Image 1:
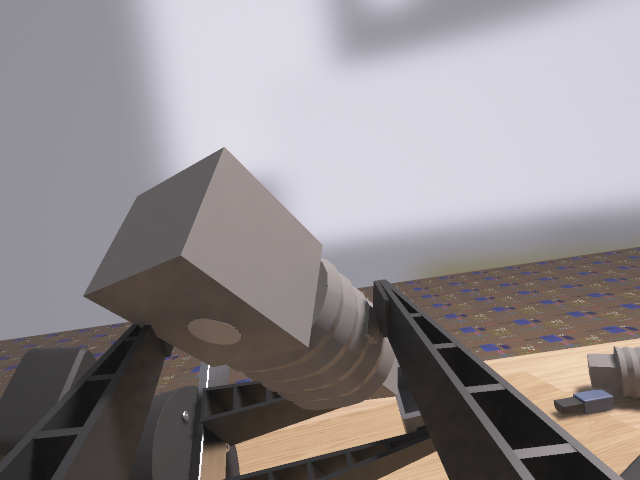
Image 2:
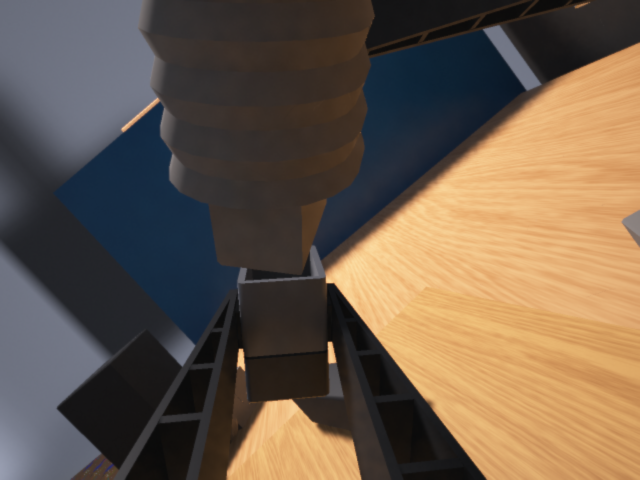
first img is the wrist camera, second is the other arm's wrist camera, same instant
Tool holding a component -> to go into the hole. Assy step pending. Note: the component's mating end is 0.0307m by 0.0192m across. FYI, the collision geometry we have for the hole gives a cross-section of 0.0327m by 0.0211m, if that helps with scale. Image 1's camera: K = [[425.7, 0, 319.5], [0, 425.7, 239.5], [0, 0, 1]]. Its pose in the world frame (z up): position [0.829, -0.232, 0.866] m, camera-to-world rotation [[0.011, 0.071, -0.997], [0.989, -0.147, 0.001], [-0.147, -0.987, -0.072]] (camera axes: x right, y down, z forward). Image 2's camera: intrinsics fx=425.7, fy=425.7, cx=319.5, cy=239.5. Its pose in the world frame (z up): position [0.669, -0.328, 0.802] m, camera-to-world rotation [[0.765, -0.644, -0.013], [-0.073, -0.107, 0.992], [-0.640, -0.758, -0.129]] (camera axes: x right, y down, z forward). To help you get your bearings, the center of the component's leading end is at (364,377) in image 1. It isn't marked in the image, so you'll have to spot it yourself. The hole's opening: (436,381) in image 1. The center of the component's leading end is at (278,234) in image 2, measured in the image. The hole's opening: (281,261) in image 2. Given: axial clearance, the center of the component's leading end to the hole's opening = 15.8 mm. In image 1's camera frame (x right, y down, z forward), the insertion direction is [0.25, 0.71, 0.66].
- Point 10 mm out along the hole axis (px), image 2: (279,231)
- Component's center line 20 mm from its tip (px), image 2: (274,159)
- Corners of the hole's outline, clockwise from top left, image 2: (250,250), (309,246), (318,275), (244,280)
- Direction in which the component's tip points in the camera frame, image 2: [-0.01, 0.82, 0.57]
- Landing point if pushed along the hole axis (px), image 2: (281,293)
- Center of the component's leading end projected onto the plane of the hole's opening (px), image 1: (371,396)

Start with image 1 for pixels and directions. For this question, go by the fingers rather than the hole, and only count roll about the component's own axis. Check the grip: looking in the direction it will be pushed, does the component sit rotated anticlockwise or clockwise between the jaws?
It sits rotated clockwise between the jaws.

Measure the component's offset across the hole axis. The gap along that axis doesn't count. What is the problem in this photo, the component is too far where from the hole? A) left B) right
A

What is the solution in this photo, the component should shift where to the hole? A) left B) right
B

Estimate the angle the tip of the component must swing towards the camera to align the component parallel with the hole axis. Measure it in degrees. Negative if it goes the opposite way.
1

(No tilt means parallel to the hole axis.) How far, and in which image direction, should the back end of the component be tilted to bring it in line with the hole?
21° to the right

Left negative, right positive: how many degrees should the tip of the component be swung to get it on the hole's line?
-21°

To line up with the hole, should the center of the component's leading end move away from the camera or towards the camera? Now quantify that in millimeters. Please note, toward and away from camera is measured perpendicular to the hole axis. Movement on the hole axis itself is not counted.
1 mm away

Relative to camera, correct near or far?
Far

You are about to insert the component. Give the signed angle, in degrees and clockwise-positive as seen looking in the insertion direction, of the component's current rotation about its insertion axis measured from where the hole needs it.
+17°

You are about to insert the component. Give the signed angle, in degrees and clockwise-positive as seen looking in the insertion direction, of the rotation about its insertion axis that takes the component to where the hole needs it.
-17°

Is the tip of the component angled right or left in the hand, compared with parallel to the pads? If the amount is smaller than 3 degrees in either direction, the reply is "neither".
Right
